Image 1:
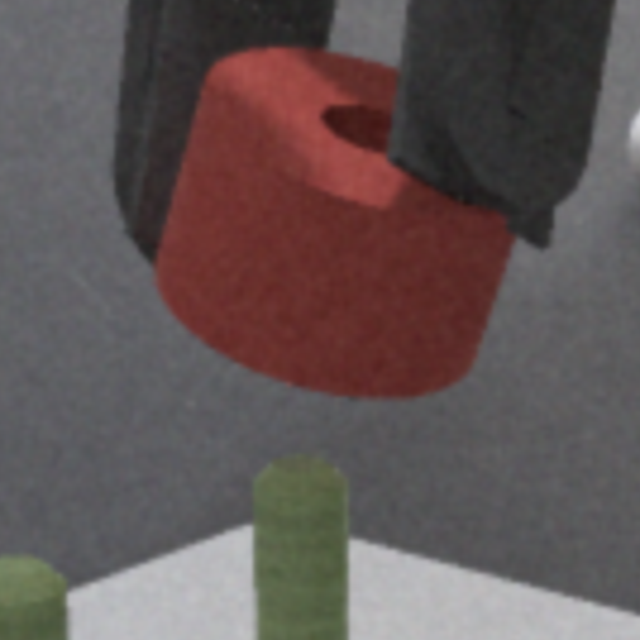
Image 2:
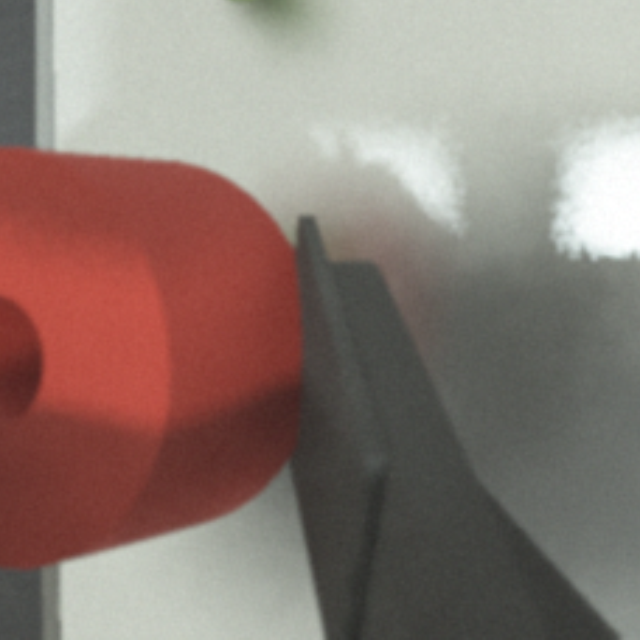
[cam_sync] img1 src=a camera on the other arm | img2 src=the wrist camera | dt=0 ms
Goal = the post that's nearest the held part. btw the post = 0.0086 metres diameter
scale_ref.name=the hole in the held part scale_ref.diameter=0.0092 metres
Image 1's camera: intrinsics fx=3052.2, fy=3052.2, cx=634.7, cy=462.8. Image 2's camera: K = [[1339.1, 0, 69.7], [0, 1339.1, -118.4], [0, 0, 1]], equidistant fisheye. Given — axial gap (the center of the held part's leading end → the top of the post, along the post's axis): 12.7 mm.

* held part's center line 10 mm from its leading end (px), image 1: (345, 215)
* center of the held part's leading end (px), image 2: (157, 344)
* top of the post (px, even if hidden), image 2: (171, 276)
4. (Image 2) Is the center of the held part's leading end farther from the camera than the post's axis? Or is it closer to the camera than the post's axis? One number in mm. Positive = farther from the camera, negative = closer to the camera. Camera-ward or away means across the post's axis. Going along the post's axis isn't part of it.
-1.7
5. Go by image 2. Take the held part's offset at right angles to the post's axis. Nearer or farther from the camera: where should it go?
farther
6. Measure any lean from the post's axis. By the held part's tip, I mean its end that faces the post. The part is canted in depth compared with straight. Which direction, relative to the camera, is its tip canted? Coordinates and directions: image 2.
Toward the camera
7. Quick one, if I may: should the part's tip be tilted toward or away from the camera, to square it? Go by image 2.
Away
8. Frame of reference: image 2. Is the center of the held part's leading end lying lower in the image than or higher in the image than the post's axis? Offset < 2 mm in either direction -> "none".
lower
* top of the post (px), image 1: (300, 463)
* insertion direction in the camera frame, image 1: [-0.02, 0.95, 0.30]
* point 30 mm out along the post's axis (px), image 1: (297, 136)
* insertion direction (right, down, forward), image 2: [0.35, 0.26, 0.90]
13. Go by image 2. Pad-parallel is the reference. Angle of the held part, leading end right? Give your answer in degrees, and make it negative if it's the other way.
40.0
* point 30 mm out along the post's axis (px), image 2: (49, 284)
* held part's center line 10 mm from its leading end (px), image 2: (77, 352)
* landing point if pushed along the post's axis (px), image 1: (317, 444)
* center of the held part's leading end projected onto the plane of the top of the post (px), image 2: (198, 335)
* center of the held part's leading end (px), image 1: (316, 310)
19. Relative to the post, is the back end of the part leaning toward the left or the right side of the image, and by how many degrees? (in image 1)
Toward the right side, 15.1 degrees
